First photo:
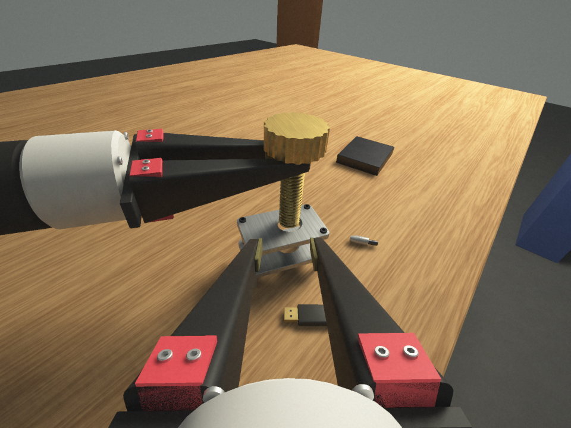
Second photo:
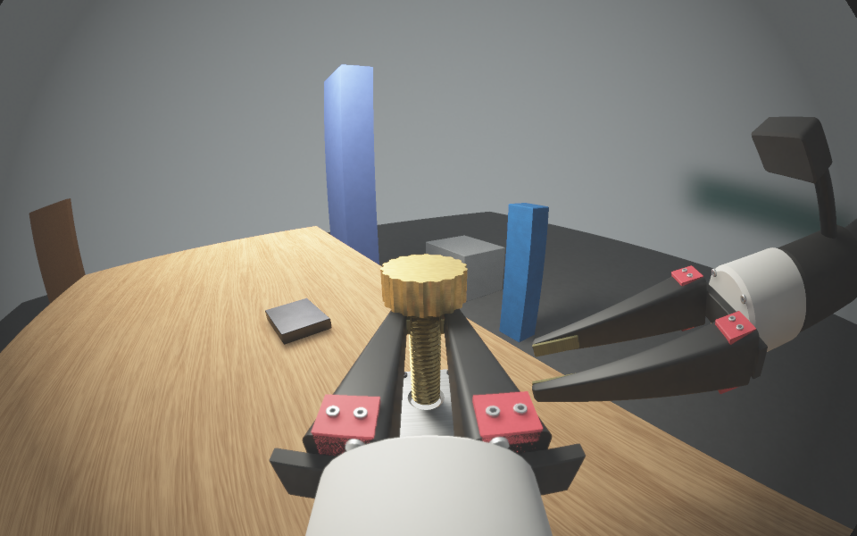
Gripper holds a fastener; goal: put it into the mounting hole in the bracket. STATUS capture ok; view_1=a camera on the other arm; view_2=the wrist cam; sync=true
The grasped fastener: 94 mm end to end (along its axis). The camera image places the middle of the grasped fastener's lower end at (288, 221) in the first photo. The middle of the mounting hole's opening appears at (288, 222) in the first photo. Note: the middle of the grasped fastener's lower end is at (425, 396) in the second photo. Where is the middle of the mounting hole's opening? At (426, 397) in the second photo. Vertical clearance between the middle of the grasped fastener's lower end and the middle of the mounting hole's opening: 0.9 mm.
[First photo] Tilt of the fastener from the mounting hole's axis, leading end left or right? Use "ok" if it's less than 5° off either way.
ok
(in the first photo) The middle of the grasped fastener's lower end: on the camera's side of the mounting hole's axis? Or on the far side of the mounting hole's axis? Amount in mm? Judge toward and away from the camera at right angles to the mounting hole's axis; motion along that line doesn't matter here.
0.0 mm
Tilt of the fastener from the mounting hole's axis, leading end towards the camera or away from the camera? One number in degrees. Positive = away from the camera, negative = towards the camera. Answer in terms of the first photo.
0
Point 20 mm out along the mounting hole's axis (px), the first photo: (290, 205)
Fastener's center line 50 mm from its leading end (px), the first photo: (292, 176)
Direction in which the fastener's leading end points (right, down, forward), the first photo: [-0.05, 0.76, 0.64]
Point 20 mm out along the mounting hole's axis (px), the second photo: (425, 375)
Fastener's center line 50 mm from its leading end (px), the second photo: (425, 335)
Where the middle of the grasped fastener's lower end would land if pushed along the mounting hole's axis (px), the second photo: (426, 397)
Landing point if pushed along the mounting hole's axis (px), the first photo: (288, 222)
